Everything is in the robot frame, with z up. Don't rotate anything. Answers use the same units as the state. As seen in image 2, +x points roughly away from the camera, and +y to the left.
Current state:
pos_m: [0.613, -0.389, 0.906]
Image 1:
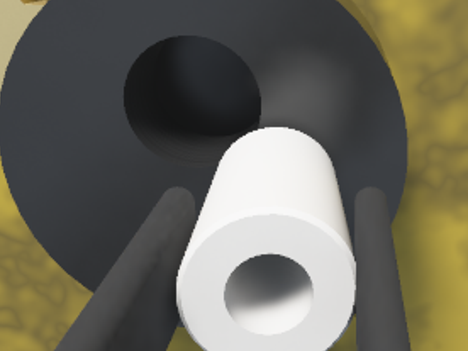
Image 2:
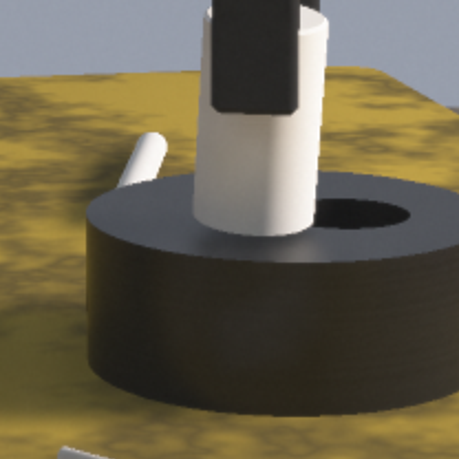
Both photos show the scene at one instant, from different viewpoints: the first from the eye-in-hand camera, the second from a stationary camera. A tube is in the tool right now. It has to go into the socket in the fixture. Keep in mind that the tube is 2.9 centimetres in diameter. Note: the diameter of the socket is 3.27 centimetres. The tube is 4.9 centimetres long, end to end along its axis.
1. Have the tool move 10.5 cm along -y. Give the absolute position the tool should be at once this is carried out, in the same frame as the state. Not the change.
[0.613, -0.494, 0.906]
